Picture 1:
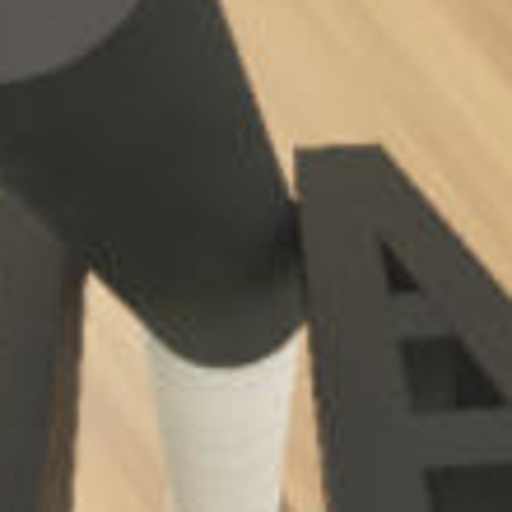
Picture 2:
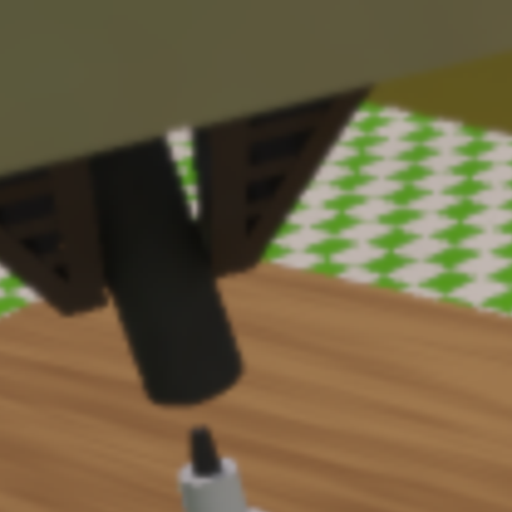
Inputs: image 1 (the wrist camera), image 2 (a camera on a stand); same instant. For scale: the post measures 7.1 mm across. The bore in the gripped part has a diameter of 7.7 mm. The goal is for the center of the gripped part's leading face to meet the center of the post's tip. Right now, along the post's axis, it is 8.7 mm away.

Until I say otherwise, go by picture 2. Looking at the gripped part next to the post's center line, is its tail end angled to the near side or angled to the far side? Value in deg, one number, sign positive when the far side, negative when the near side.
-5
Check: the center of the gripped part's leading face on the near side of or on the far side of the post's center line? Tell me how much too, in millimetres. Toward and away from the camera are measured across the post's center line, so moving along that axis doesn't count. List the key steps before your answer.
Picture 2: leading end at [195, 381], post at [198, 429]
Picture 1: leading end at [225, 280], post at [217, 206]
Let g be the gap along the axis, d the offset away from picture 2's camera, and s the offset to the right in picture 2
s ≈ 0.7 mm
In picture 2 it looks 5.0 mm out along the axis: 0.92 g + 0.4 d = 5.0
In picture 1 it looks -4.3 mm out along the axis: 0.31 g + 0.95 d - 0.04 s = -4.3
Solving: g = 8.6 mm, d = -7.3 mm
So: Near side, 7.3 mm
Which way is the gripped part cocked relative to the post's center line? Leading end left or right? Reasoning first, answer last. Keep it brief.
Leading end at [195, 381]
20 mm back along its center line: [138, 217]
If it were straight, that would be at [159, 206]
The difference has a component of 22.7 px left
At about 9.95 px/mm, that's 22.7 / 9.95 = 2.3 mm
Its tail end leans asin(2.3 / 20) = 7° that way, so its leading end points right
So: Right
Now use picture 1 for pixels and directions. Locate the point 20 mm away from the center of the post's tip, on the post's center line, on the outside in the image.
[214, 89]
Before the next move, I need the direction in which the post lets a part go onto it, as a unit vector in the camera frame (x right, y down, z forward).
[0.00, 0.28, 0.96]
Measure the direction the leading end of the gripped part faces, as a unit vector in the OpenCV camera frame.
[0.12, 0.19, 0.98]
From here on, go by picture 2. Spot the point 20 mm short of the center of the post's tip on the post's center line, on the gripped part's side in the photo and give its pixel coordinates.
[164, 261]
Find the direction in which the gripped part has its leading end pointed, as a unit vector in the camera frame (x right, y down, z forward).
[0.22, 0.85, 0.48]
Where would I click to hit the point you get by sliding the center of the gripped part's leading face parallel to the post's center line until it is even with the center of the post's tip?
[211, 455]
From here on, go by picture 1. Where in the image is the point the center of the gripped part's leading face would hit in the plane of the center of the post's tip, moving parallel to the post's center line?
[226, 318]
